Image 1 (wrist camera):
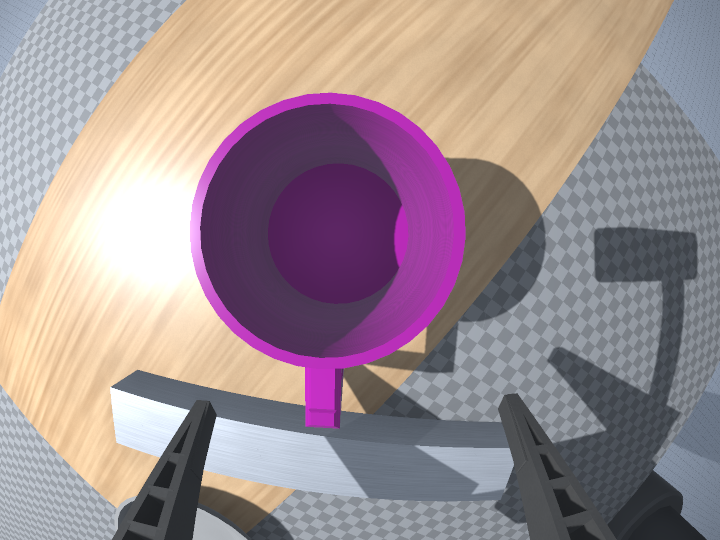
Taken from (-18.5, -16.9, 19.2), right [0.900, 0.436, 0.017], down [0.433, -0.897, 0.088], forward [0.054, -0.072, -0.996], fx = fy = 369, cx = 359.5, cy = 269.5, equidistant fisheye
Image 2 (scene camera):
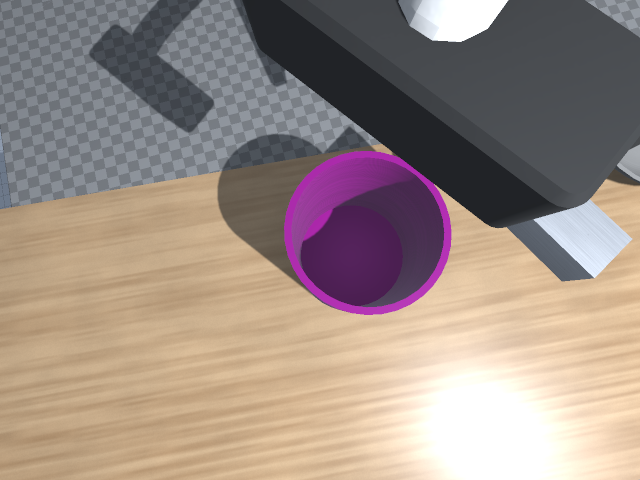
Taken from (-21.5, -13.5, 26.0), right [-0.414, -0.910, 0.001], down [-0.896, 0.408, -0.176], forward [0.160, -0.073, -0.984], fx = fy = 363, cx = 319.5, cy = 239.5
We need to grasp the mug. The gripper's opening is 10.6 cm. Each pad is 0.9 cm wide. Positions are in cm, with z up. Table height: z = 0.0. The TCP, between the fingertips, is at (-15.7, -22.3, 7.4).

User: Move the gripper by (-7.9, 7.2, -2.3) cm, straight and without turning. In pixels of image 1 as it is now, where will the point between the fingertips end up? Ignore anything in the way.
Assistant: (258, 140)

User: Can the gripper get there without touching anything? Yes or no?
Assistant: No

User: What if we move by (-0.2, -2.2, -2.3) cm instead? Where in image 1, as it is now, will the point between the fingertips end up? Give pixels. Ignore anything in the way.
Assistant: (328, 426)
